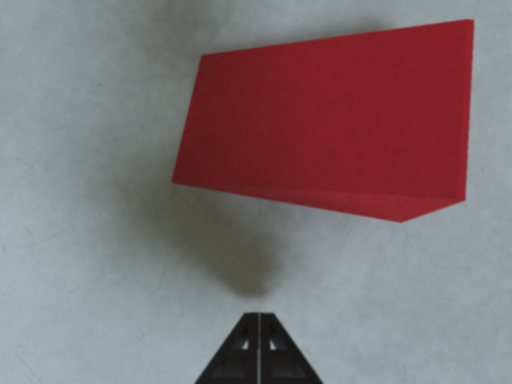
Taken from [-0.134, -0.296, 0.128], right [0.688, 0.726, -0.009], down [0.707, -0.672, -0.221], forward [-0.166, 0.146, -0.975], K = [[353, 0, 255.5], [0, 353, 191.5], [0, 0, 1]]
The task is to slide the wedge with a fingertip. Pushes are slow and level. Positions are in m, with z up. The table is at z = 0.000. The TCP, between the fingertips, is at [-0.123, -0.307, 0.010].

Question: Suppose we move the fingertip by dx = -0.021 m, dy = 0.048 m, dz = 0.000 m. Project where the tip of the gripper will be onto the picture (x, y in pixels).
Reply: [318, 173]

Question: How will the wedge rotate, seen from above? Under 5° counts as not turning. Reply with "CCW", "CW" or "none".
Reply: none
